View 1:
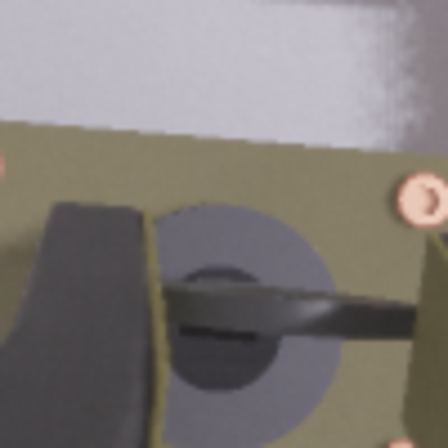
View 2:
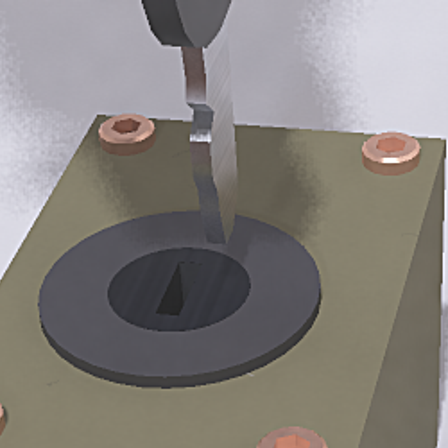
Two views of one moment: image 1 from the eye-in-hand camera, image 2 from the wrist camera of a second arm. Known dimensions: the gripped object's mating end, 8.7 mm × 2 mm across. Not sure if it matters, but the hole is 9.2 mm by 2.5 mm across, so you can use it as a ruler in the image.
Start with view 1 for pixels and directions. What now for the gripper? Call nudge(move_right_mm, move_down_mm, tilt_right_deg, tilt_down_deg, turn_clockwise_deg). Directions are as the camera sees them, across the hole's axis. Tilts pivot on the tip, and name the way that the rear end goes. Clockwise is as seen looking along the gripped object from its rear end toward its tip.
nudge(-0.7, 4.9, 1, 0, 0)
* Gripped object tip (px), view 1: [232, 289]
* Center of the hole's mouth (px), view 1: [219, 329]
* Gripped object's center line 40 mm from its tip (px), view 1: [282, 312]
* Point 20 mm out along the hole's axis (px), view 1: [241, 343]
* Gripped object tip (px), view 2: [220, 236]
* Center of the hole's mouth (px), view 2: [179, 288]
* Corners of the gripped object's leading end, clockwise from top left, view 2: [213, 228], [232, 230], [226, 244], [207, 242]
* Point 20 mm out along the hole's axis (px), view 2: [160, 112]
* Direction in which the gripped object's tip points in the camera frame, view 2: [0.05, 0.73, 0.68]
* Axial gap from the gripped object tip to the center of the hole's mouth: 7.0 mm
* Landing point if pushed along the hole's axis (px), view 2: [224, 294]
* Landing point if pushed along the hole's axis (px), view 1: [224, 286]
